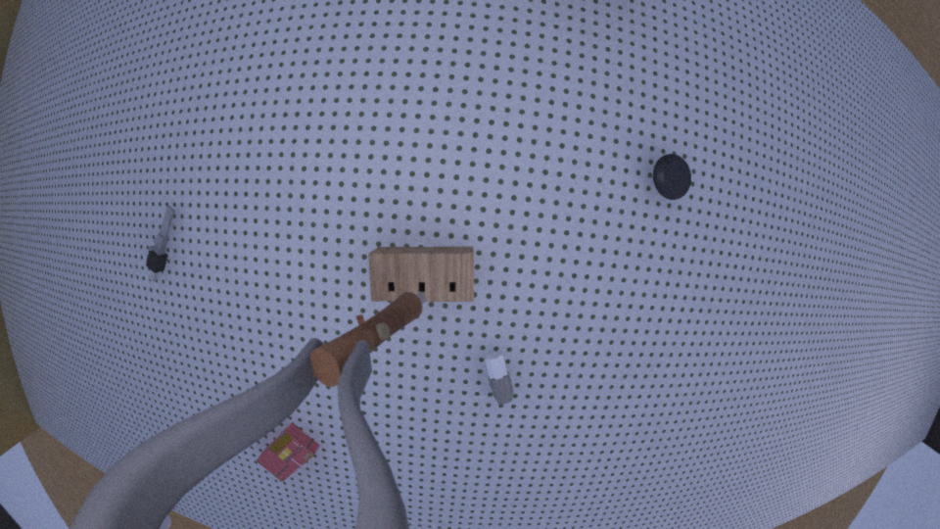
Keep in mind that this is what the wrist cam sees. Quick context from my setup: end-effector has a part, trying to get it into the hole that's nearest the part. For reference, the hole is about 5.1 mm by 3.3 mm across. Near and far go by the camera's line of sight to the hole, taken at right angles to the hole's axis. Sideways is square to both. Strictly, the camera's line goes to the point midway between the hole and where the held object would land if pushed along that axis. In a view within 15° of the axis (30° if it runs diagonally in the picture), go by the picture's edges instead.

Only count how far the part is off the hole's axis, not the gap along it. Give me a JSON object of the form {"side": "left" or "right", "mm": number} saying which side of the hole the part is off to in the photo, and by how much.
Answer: {"side": "right", "mm": 2.5}
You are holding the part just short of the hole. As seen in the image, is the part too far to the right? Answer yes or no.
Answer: Yes
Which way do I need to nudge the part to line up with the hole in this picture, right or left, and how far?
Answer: Left, 2.5 mm
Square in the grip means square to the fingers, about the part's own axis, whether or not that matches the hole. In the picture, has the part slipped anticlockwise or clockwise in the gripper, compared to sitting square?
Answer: anticlockwise
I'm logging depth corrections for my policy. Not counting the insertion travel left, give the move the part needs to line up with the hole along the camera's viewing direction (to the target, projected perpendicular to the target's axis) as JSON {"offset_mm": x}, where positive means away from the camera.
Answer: {"offset_mm": -1.3}
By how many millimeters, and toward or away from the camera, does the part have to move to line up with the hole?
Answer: 1.3 mm toward the camera.
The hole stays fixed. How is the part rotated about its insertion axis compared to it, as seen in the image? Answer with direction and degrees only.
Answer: counterclockwise 18 degrees
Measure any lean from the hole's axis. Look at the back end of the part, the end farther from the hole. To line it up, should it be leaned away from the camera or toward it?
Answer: Toward it
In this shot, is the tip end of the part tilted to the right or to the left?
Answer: It's tilted to the right.
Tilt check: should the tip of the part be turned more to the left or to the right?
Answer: left
